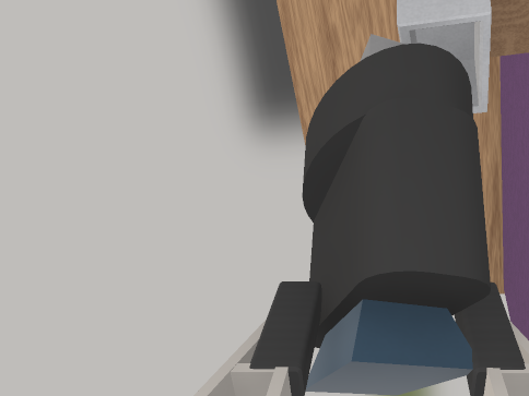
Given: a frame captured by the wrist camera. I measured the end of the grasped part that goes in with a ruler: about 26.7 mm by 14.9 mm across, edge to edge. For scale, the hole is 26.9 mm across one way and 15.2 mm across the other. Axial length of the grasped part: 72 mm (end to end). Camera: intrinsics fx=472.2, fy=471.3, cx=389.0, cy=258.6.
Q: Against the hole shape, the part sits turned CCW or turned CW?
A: CW
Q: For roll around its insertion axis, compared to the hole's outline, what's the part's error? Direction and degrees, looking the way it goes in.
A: Clockwise 29°
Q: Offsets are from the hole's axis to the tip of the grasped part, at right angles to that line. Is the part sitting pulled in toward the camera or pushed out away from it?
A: Pushed out away from the camera, 1 mm.
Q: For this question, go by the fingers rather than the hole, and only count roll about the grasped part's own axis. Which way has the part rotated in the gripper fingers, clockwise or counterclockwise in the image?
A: Clockwise
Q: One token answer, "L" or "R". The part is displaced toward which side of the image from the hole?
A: L
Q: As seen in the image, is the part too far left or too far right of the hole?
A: Too far left
